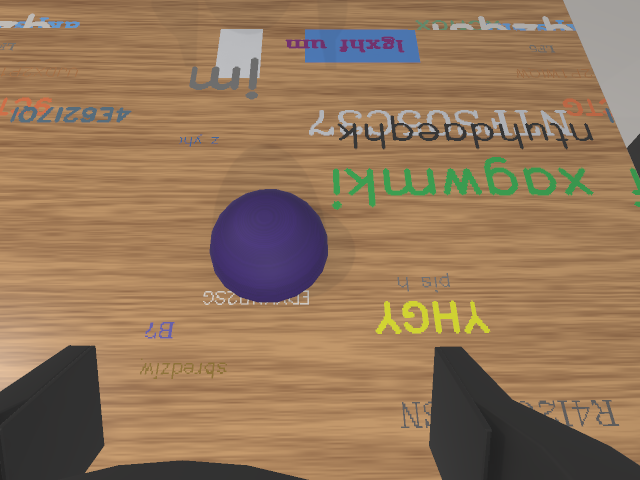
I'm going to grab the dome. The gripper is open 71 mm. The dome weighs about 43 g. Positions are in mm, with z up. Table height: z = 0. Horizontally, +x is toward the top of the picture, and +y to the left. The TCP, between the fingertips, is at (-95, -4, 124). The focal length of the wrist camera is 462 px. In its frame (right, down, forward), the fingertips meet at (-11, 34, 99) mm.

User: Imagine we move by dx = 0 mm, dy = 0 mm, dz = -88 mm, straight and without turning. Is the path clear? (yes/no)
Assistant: yes

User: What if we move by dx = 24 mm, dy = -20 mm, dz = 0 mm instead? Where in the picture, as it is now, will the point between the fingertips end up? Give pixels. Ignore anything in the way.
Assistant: (356, 292)

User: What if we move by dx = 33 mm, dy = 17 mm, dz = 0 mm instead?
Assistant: (205, 258)
